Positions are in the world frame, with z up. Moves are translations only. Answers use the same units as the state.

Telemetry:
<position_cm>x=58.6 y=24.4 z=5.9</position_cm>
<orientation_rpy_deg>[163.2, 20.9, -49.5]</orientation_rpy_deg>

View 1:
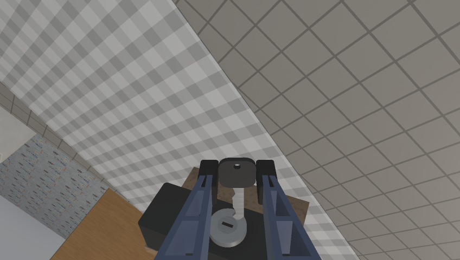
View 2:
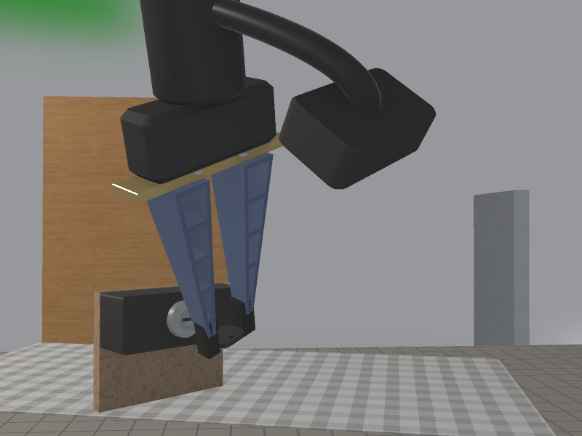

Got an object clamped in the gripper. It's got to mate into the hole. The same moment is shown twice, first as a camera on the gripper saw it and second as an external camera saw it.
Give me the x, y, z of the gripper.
x=58.6 y=24.4 z=5.9
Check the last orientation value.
[163.2, 20.9, -49.5]
